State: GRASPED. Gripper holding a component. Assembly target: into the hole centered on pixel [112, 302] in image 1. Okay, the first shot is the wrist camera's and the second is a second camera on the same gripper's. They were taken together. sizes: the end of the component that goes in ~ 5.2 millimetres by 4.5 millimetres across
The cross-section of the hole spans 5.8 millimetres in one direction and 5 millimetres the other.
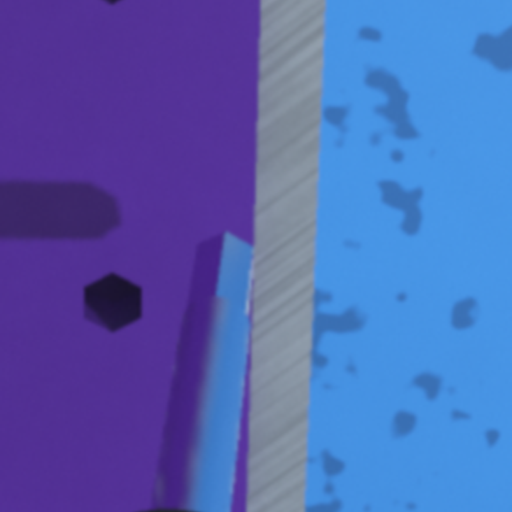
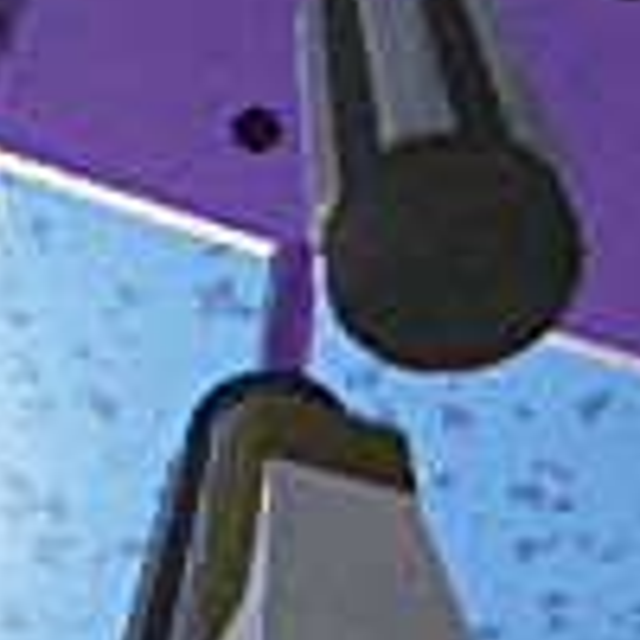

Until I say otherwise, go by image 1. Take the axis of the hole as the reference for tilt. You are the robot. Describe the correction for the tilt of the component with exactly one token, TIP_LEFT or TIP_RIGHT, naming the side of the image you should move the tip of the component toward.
TIP_LEFT
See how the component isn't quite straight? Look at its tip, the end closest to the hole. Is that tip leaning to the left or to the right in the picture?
Right
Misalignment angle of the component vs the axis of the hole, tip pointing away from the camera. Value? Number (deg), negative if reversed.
-6
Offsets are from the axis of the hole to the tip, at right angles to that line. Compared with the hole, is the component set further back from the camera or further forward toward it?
Further forward
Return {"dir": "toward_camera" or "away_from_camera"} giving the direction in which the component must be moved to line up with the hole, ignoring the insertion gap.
{"dir": "away_from_camera"}
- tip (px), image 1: [225, 257]
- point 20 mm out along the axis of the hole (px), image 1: [112, 418]
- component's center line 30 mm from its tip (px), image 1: [192, 491]
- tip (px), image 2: [294, 259]
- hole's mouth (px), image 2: [256, 129]
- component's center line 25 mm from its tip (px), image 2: [282, 363]
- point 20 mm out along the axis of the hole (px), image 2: [255, 224]
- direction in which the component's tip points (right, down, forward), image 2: [0.11, -0.17, 0.98]
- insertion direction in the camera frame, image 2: [0.05, -0.33, 0.94]
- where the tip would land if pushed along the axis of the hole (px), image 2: [293, 224]
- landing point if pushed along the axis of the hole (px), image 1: [219, 221]
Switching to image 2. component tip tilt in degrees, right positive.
3
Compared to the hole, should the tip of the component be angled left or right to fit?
Left.
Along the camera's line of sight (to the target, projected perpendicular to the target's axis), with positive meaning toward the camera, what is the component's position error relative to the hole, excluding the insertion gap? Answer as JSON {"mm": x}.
{"mm": -11.2}
